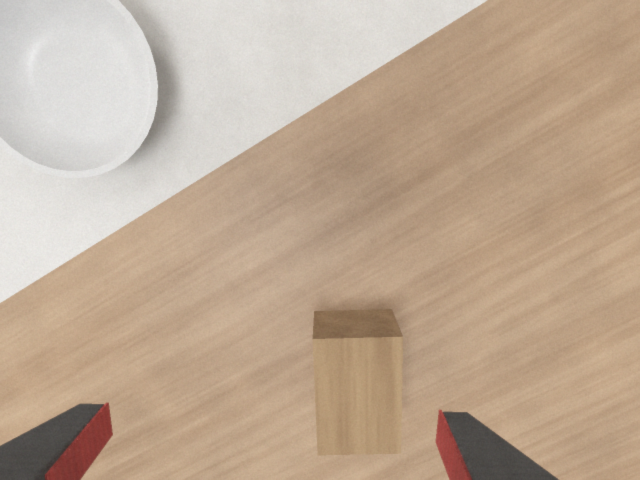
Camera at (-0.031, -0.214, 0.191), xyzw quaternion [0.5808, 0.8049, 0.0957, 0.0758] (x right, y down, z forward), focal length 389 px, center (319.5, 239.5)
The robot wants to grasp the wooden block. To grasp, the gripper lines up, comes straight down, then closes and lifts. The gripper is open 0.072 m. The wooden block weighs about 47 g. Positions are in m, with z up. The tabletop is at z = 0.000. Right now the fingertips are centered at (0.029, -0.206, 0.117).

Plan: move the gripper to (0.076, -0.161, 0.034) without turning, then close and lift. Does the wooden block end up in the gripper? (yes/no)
no
